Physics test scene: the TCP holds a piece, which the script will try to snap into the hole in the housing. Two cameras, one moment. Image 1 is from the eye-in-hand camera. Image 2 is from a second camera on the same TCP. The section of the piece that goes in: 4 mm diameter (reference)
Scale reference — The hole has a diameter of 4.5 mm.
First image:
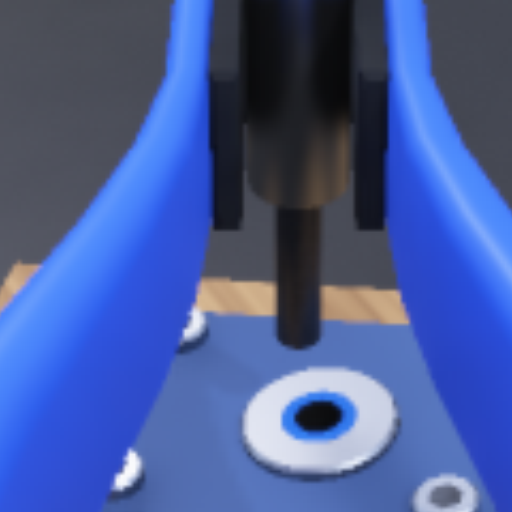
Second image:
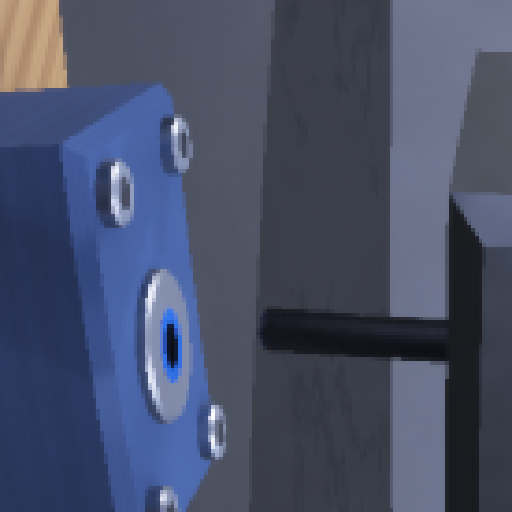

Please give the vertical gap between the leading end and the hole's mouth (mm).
8.6 mm
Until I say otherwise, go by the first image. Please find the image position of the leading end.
[298, 339]
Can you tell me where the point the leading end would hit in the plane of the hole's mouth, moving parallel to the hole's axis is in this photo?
[309, 410]
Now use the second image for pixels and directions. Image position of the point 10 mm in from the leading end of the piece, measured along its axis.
[369, 336]
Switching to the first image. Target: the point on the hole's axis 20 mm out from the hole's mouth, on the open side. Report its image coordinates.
[293, 243]
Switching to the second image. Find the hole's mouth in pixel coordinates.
[171, 345]
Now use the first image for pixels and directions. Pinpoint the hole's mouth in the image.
[319, 416]
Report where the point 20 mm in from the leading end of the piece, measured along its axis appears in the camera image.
[298, 158]
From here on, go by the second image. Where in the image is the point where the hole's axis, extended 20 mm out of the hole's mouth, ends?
[384, 337]
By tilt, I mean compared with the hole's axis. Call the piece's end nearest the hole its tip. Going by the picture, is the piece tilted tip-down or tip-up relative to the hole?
tip-up
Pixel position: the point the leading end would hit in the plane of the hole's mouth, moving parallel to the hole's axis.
[171, 331]
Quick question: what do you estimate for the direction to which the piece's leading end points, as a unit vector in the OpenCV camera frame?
[-1.00, -0.05, -0.02]
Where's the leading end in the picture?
[261, 328]
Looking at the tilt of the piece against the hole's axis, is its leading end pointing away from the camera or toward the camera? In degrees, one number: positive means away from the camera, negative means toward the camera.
-1.7
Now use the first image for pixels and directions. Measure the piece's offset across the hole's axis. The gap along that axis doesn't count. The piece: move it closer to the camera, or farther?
Closer
